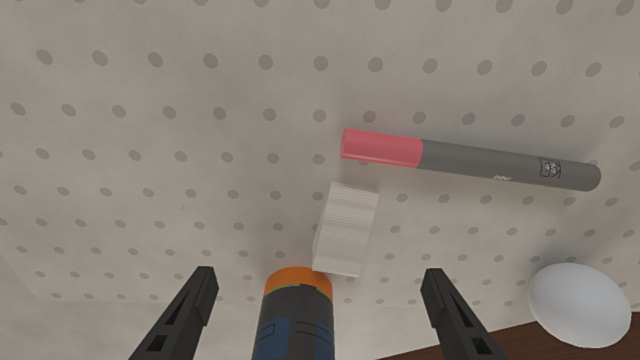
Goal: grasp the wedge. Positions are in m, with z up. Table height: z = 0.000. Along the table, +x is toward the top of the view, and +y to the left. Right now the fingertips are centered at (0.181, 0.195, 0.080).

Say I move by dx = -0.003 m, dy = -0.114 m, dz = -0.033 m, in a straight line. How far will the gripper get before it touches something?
All the way

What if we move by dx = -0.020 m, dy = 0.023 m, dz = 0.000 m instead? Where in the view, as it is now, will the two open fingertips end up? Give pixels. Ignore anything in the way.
(169, 309) and (355, 311)

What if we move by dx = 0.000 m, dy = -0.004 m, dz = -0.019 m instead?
(240, 240) and (420, 241)

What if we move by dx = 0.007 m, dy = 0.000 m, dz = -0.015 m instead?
(224, 234) and (415, 236)

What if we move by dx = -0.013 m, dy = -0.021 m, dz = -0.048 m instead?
(290, 217) and (433, 218)
